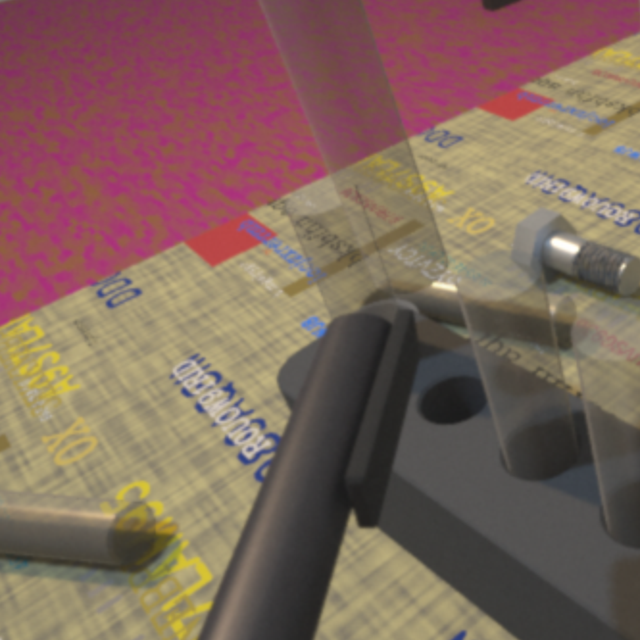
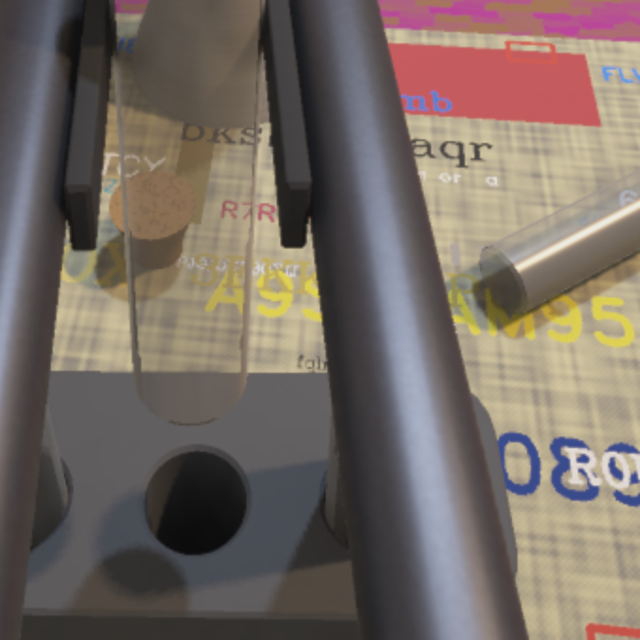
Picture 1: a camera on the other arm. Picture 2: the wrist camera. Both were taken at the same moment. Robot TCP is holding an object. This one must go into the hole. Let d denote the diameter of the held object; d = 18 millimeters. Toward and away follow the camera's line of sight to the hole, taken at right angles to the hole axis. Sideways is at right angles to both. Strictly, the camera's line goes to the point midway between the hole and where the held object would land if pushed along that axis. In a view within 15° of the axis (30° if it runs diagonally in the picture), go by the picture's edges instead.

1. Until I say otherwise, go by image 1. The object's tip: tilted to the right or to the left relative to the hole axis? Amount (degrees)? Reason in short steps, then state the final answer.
Tip at x=412, y=274
50 mm back along its center line: x=337, y=71
If it were straight, that would be at x=347, y=71
The difference has a component of 9.3 px to the left
At about 5.13 px/mm, that's 9.3 / 5.13 = 1.8 mm
Its top leans asin(1.8 / 50) = 2° that way, so its tip points to the right
Answer: right, 2 deg
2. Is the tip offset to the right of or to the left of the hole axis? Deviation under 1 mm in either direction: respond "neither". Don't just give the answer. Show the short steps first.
Tip at x=412, y=274, hole at x=454, y=397
Gap along the axis ≈ 40.0 mm
Pushed straight in, it lands at x=451, y=395
Its miss has a component of 1.9 px to the left
Scale that way ≈ 3.85 px/mm
Offset = 1.9 / 3.85 = 0.5 mm
Answer: neither
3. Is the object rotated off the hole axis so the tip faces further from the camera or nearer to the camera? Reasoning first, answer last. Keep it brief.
Tip at x=412, y=274
50 mm back along its center line: x=337, y=71
If it were straight, that would be at x=347, y=71
The difference has a component of 2.2 px further from the camera
At about 1.64 px/mm, that's 2.2 / 1.64 = 1.3 mm
Its top leans asin(1.3 / 50) = 1° that way, so its tip points nearer to the camera
Answer: nearer
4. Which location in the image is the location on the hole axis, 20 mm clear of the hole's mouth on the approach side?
x=435, y=339
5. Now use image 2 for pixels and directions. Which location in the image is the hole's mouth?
x=195, y=499
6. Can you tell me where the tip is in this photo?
x=190, y=375
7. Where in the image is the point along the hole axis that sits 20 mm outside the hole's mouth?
x=190, y=441
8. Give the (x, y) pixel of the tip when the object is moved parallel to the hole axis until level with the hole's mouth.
x=200, y=499
